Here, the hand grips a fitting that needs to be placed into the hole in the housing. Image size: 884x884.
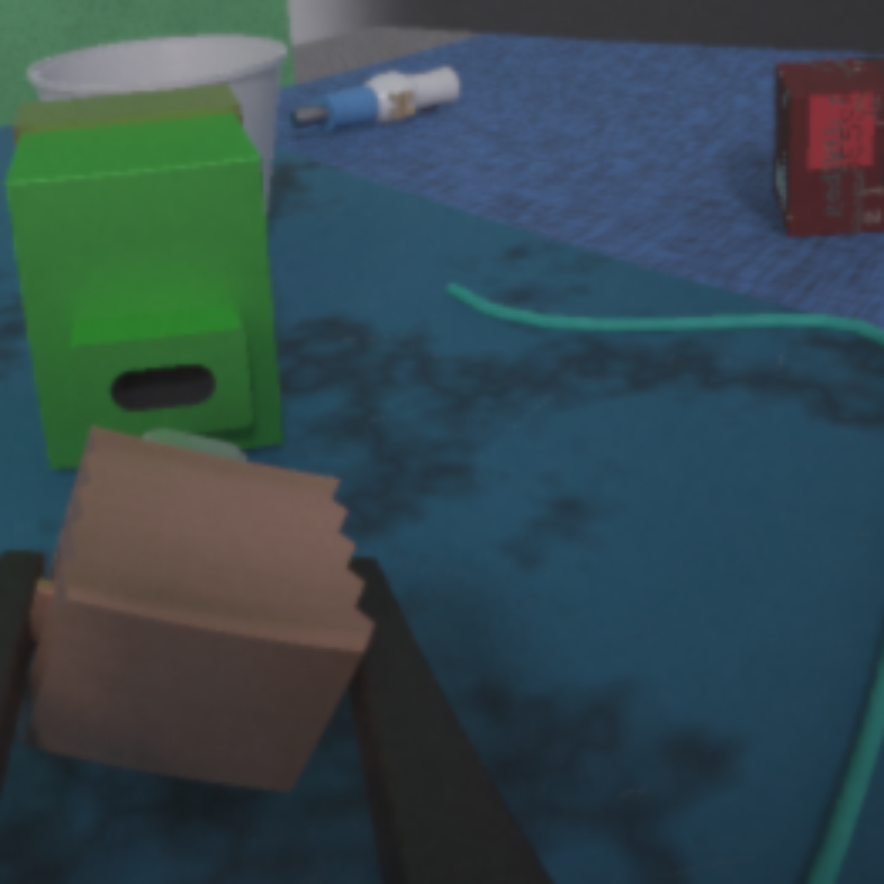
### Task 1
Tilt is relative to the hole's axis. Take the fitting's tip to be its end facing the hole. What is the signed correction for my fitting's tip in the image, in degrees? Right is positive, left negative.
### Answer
-6°
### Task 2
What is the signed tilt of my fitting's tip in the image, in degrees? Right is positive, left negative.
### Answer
6°
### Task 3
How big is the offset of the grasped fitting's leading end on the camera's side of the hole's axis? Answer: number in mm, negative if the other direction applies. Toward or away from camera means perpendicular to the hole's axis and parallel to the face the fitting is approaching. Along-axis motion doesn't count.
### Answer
-4
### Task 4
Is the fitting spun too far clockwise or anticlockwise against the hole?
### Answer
clockwise
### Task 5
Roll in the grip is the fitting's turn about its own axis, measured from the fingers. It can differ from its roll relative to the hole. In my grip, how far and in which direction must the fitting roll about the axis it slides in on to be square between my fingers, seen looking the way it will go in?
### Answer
14° counterclockwise
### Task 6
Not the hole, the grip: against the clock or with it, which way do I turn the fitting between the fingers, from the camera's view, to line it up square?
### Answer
against
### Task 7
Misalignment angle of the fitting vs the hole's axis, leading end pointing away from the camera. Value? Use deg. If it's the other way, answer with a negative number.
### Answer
+1
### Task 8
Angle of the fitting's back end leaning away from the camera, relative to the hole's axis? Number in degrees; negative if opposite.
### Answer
-1
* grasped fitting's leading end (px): (191, 455)
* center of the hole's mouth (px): (163, 388)
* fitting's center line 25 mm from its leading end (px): (189, 540)
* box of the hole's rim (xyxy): [110, 363, 215, 411]
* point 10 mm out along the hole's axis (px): (166, 414)
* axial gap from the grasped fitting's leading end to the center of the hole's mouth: 18 mm
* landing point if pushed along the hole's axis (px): (182, 406)
